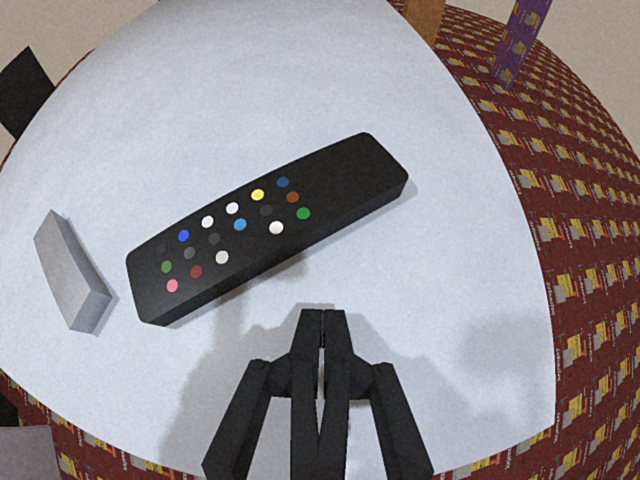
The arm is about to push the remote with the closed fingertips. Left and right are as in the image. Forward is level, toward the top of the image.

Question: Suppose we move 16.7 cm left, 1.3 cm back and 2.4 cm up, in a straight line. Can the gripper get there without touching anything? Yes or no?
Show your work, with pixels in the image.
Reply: Path of the gripper's tip: (322, 318) to (50, 304)
Height above the table: 1.3 cm to 3.8 cm
Nothing is in the way.
Answer: Yes

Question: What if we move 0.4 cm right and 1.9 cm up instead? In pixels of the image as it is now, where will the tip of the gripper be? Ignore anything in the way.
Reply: (334, 313)

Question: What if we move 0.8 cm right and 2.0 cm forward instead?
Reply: (339, 278)

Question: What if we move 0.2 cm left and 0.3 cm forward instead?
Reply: (318, 313)
